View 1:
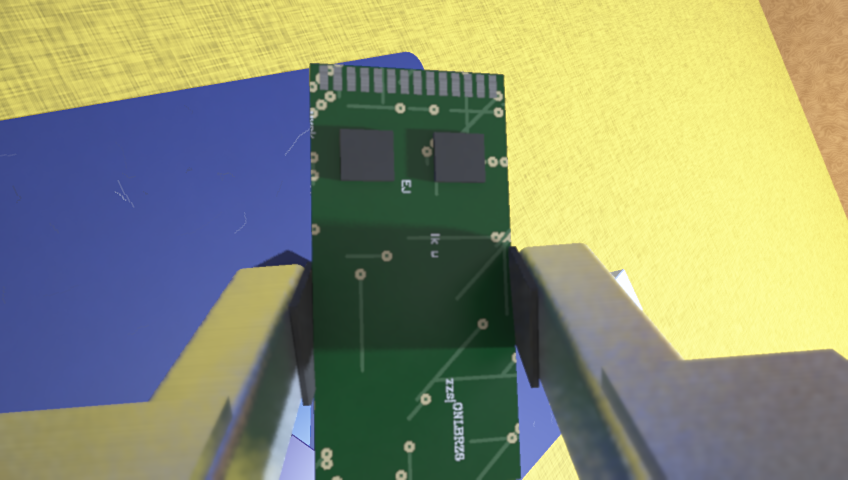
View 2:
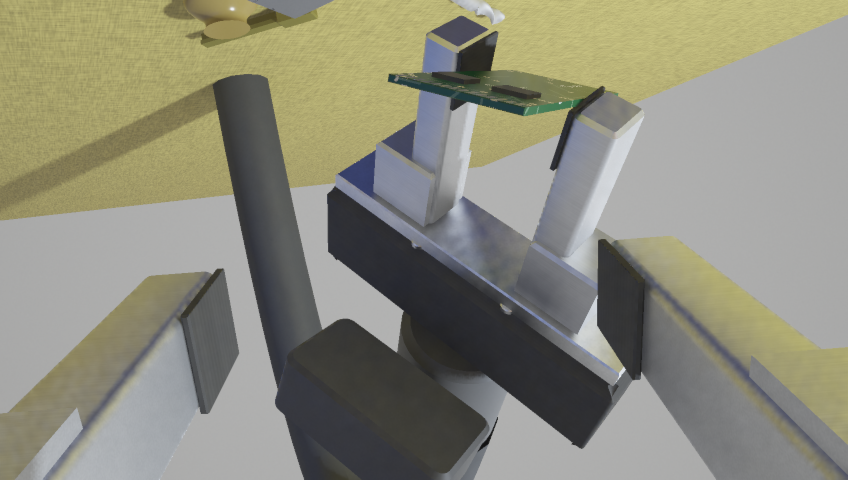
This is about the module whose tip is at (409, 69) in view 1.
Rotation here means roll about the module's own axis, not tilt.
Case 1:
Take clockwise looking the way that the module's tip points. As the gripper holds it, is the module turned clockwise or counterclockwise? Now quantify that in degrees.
Clockwise, 14°
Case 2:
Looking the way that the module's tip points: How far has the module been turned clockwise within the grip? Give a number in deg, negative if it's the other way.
+14
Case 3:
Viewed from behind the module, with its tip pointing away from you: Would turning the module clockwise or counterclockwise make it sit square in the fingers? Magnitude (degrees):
Counterclockwise, 14°
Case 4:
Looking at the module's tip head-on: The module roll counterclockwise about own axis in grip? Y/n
Yes
